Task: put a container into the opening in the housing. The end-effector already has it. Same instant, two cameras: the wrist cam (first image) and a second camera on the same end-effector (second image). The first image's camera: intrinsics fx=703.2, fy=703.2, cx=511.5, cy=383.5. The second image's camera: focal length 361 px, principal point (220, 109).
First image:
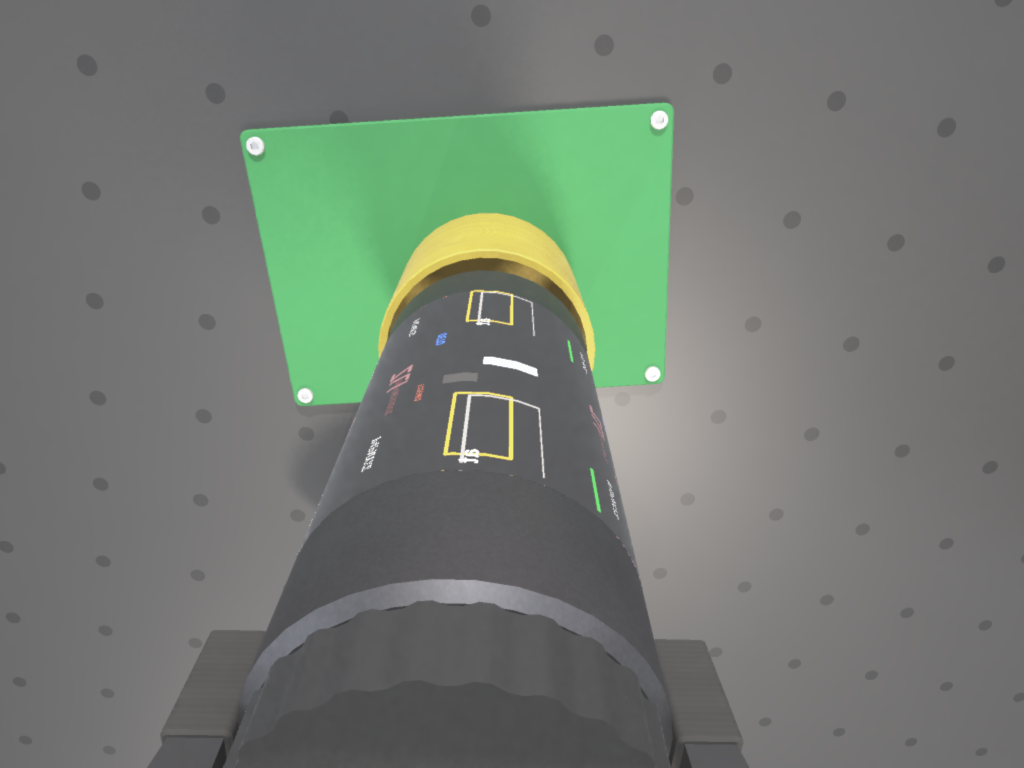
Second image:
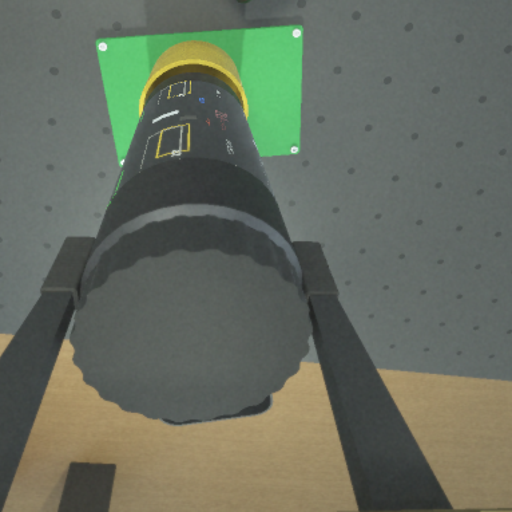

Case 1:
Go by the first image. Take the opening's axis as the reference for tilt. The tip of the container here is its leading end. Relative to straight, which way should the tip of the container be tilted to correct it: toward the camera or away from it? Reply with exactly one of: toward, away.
away
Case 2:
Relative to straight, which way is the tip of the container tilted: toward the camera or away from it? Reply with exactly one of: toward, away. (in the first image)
toward
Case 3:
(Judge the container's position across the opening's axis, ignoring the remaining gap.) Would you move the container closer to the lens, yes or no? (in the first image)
No
